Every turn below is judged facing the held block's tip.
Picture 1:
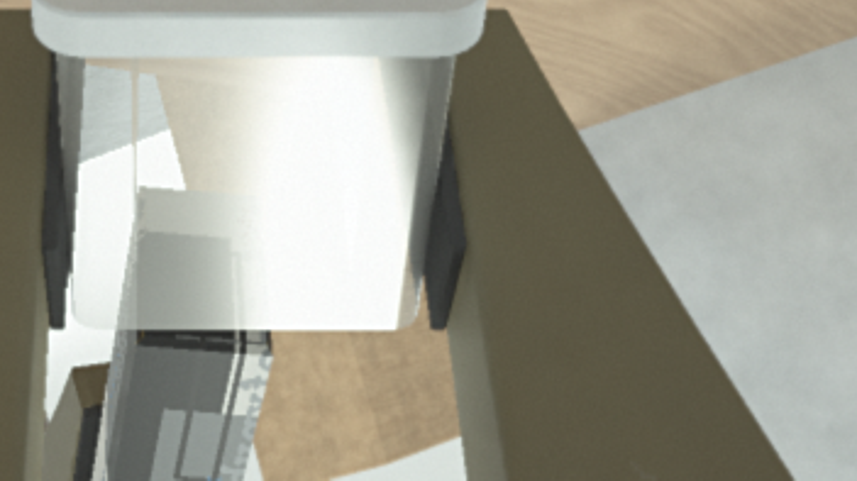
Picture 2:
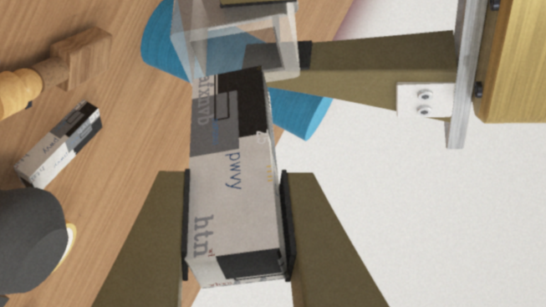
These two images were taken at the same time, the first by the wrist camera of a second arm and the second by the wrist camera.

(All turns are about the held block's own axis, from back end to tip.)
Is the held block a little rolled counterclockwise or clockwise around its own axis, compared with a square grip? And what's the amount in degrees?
15 degrees clockwise

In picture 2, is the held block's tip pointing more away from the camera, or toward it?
Away

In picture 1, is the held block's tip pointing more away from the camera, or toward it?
Toward
